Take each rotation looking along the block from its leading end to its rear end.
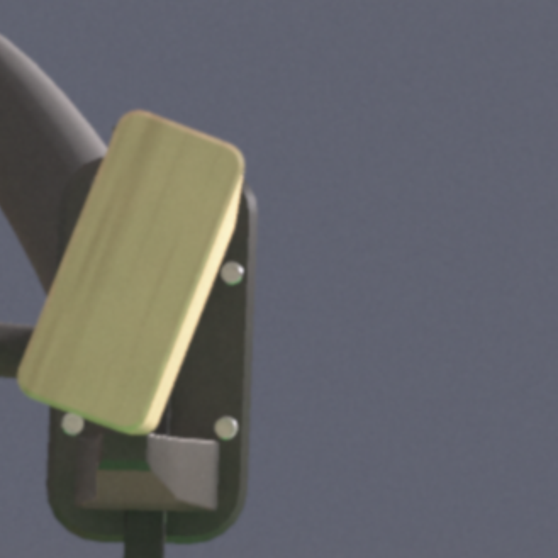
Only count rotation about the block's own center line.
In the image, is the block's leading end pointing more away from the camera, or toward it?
toward

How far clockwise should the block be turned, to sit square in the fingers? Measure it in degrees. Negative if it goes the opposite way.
-19
